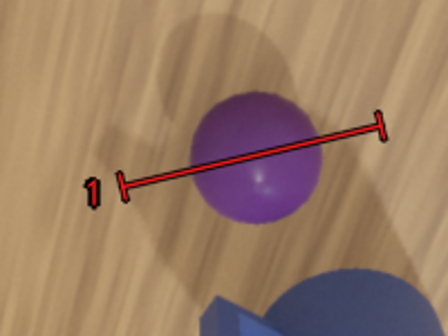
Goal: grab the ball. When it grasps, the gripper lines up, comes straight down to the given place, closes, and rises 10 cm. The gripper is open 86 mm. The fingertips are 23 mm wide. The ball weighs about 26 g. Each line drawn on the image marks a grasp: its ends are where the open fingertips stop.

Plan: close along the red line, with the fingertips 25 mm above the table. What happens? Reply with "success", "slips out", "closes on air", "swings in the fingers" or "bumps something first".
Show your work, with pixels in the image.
Open fingertips: (122, 186) and (380, 125)
Way in: clear.
The fingers overlap it by 19 mm from their tips.
Width at the pads: 42 mm
Once gripped, the pads press on it about 10° from head-on.
Weight: about 26 g
Center of mass: (255, 158), 3 mm horizontally from the middle of where it's gripped
The pads can hold that.
Answer: success
